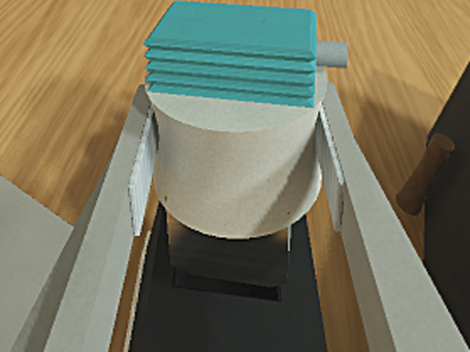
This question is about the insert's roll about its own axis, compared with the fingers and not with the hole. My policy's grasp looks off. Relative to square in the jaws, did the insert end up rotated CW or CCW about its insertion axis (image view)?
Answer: CW

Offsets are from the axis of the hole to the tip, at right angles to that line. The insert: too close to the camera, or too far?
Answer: Too close

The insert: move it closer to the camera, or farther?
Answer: Farther

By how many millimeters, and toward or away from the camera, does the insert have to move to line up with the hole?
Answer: 7.6 mm away from the camera.

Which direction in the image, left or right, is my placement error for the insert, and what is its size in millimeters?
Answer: Right, 3.2 mm

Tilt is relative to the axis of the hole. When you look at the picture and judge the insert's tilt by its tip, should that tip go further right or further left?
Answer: The tip should go further left.

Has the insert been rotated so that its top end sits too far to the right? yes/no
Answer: no

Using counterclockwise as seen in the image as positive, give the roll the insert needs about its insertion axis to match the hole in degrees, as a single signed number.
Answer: 11
